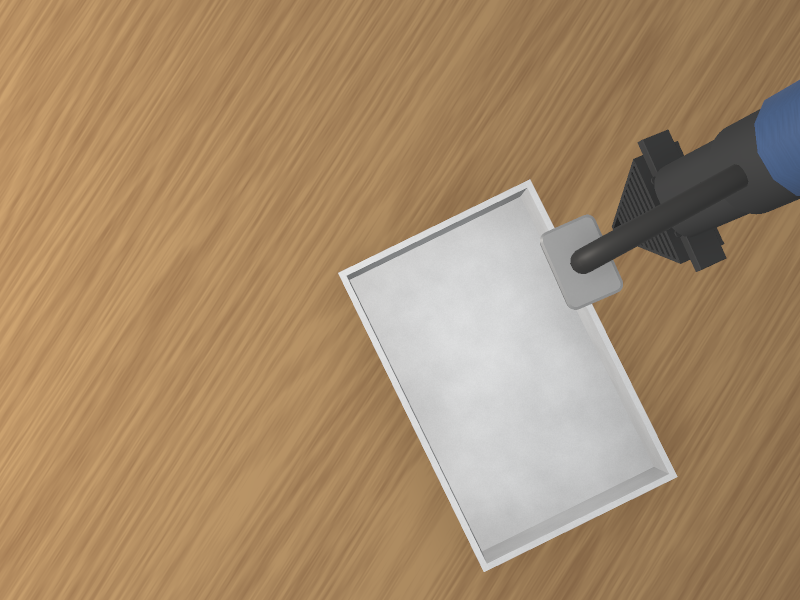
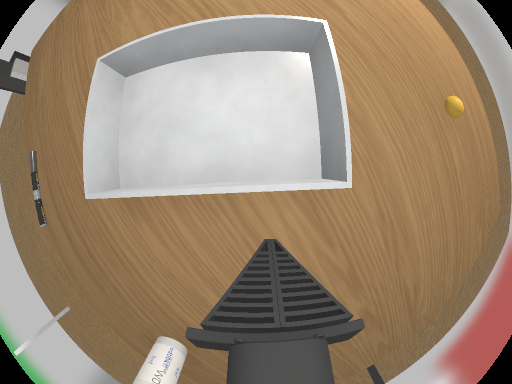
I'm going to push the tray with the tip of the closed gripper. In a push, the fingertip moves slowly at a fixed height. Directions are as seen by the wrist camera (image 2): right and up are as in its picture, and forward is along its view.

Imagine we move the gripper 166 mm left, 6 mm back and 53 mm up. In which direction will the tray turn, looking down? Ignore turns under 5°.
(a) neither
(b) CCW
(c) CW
c

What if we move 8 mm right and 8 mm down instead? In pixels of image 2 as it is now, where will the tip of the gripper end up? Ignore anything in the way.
(280, 254)

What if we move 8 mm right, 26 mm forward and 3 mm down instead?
(276, 239)

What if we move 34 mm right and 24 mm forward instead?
(306, 235)

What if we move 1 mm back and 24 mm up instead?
(270, 212)

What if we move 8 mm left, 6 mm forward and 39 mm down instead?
(258, 286)

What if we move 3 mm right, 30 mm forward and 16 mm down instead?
(271, 252)
